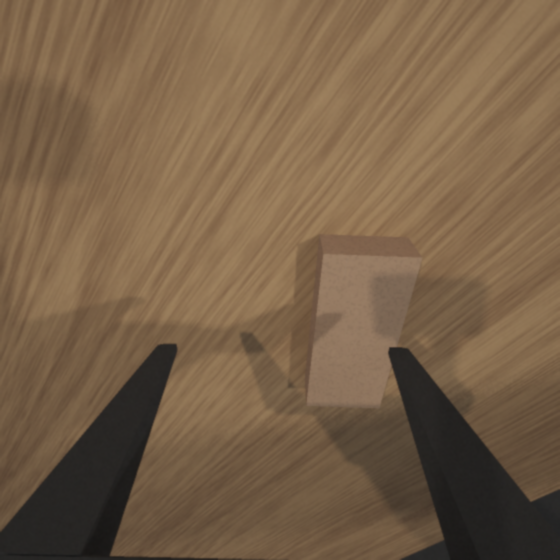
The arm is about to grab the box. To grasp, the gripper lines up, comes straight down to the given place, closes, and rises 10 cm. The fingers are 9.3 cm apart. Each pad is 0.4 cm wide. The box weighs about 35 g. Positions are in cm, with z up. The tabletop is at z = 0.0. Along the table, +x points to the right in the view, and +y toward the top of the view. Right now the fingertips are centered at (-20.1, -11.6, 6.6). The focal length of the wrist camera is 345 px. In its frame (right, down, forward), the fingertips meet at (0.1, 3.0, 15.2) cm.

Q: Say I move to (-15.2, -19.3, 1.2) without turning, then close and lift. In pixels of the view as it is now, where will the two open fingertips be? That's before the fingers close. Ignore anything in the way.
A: (286, 376) and (421, 379)

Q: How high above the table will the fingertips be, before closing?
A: 1.2 cm

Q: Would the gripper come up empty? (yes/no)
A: no
